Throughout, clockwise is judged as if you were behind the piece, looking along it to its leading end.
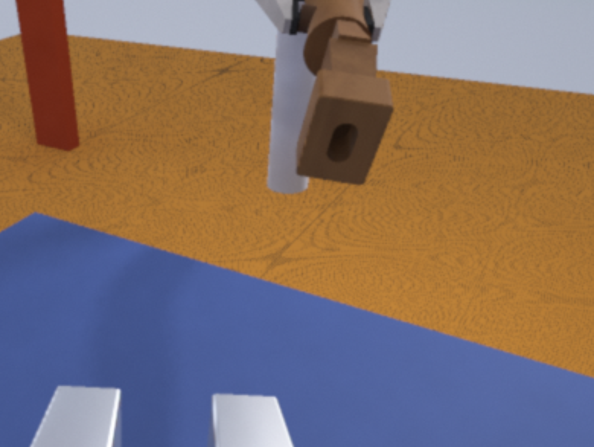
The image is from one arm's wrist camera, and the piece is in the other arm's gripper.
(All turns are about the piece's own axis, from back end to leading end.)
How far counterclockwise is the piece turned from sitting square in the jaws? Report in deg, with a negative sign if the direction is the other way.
+3

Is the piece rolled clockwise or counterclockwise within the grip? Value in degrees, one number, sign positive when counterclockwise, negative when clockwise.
+3

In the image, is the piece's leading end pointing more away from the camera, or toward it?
Toward
